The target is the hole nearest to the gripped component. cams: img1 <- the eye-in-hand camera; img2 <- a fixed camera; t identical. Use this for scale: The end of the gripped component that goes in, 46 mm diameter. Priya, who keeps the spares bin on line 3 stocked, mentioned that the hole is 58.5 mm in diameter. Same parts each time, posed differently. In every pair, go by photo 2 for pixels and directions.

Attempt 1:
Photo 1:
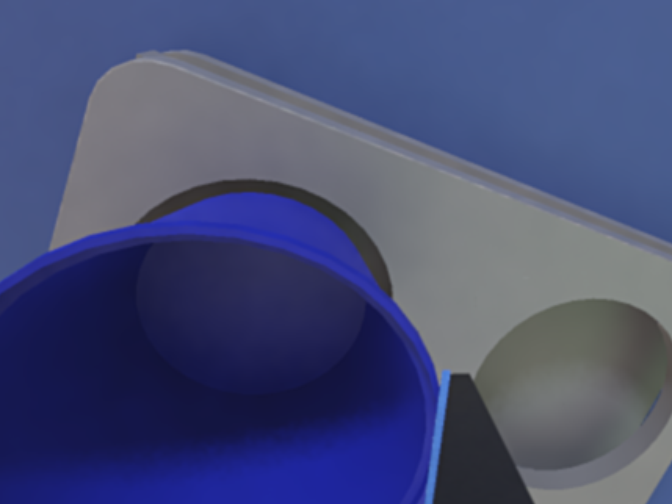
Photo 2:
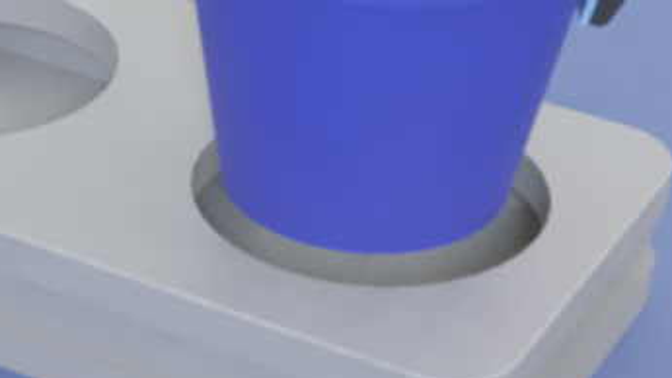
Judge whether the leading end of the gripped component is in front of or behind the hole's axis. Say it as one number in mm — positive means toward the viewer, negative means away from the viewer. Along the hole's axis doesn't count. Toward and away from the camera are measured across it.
4.8
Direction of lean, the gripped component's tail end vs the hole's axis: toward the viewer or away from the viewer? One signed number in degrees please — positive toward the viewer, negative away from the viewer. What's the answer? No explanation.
0
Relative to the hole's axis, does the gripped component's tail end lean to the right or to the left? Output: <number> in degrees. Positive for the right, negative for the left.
0
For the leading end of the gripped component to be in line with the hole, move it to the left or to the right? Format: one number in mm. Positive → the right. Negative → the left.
1.1

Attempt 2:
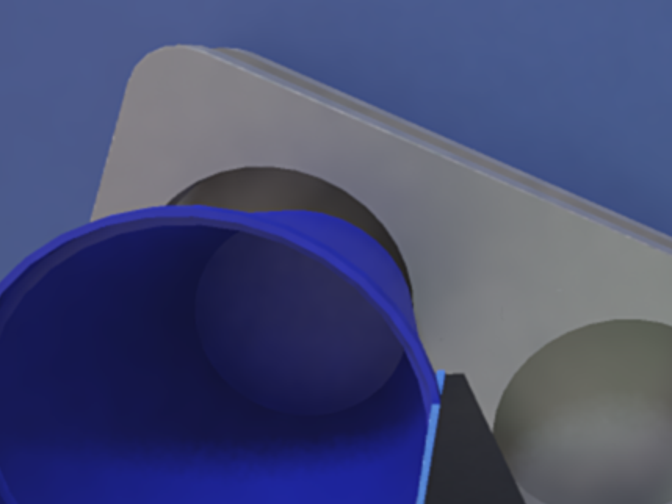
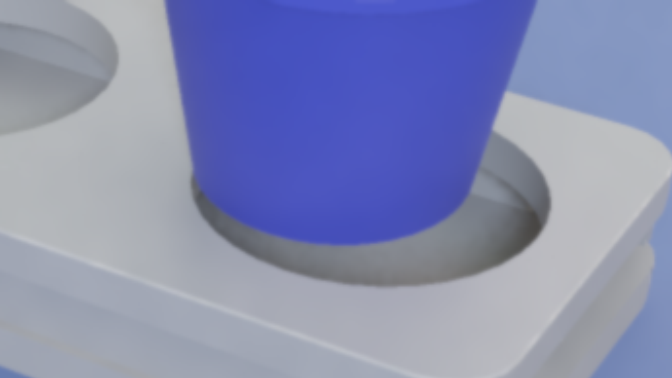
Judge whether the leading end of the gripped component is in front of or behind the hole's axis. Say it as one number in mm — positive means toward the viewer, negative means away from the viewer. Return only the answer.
-2.4
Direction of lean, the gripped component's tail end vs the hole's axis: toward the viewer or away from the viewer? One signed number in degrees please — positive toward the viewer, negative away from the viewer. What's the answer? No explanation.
3
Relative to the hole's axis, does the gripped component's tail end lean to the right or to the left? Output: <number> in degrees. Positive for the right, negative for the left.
0
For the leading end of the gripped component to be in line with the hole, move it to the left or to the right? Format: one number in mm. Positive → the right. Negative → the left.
6.4
